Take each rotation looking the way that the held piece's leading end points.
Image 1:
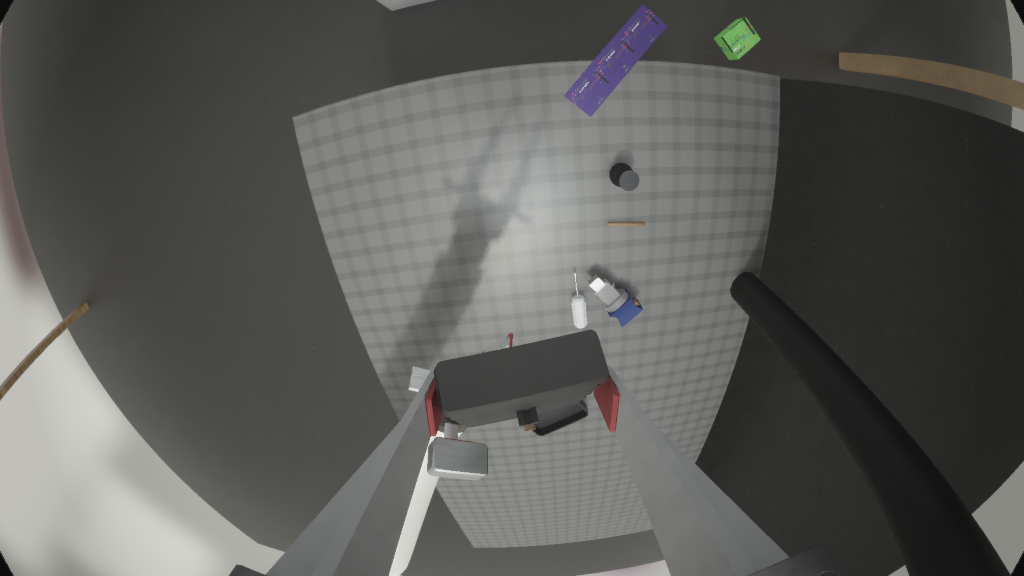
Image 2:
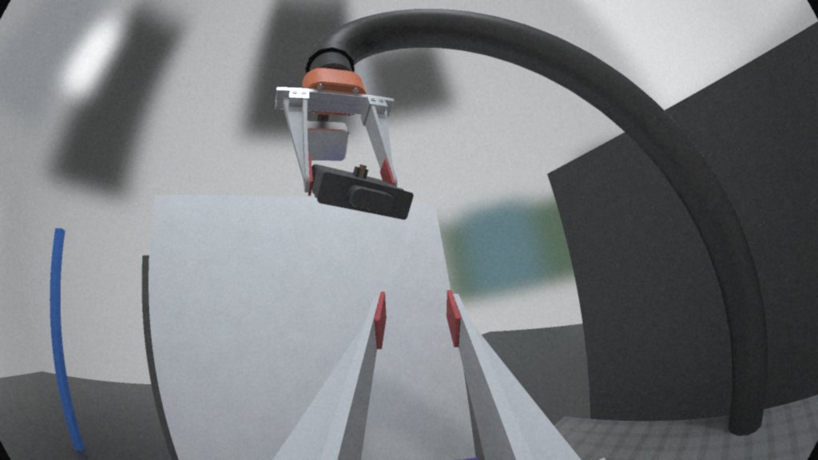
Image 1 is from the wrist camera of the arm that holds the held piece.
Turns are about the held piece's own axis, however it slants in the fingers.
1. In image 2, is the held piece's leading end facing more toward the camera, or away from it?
toward

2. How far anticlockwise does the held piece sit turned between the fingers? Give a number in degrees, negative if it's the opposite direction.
11
